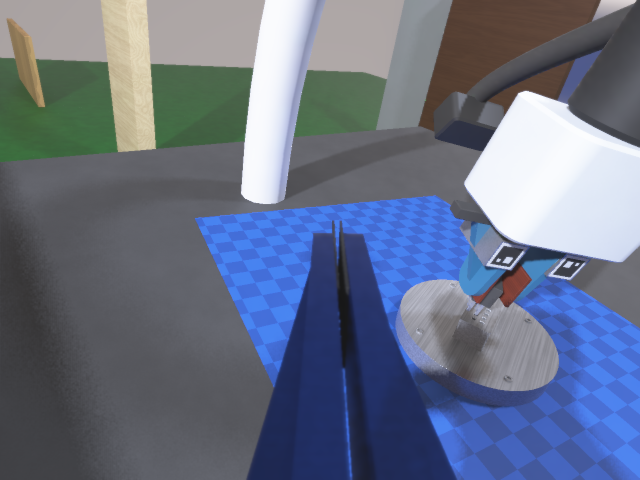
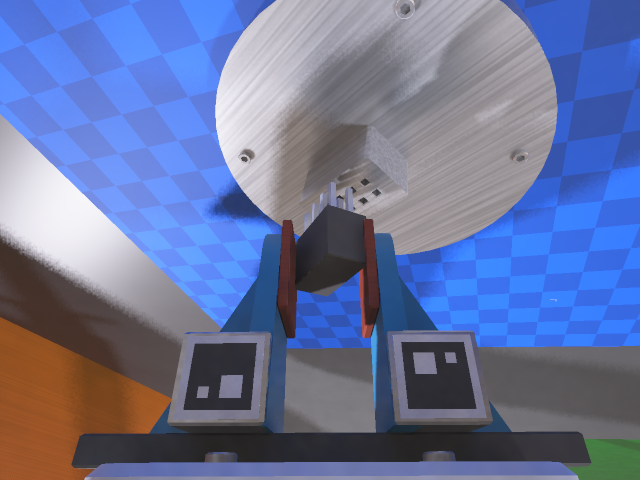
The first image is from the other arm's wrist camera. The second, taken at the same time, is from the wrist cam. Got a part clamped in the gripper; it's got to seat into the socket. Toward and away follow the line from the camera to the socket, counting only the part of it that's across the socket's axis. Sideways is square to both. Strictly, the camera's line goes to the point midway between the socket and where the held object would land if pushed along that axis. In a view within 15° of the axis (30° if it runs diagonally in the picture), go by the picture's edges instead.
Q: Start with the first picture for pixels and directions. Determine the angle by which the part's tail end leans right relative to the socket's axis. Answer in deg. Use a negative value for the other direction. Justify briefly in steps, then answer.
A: Leading end at x=471, y=304
10 mm back along its center line: x=480, y=293
If it were straight, that would be at x=477, y=291
The difference has a component of 3.5 px right
At about 1.81 px/mm, that's 3.5 / 1.81 = 1.9 mm
Its tail end leans asin(1.9 / 10) = 11° that way, so its leading end points left
=> 11
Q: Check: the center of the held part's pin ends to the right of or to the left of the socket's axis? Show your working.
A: Leading end at x=471, y=304, socket at x=481, y=314
Gap along the axis ≈ 5.2 mm
Pushed straight in, it lands at x=469, y=310
Its miss has a component of 12.5 px left
Scale that way ≈ 1.76 px/mm
Offset = 12.5 / 1.76 = 7.1 mm
=> left
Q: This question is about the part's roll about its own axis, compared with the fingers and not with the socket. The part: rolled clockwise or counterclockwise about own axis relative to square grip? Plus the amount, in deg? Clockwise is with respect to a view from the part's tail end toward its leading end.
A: clockwise, 28 deg
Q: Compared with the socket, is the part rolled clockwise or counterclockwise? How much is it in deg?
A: counterclockwise, 16 deg
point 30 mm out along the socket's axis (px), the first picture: x=499, y=275
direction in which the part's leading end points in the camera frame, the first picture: [-0.30, 0.76, 0.58]
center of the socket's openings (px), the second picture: x=351, y=200
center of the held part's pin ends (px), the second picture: x=327, y=202
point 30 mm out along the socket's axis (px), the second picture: x=339, y=283
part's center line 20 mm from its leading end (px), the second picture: x=327, y=264
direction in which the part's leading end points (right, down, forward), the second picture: [0.00, -0.85, 0.52]
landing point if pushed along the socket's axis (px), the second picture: x=329, y=189
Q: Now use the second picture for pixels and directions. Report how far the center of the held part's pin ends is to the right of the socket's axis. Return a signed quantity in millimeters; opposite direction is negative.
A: -6.8
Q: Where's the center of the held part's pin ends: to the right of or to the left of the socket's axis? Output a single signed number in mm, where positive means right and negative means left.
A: -6.8
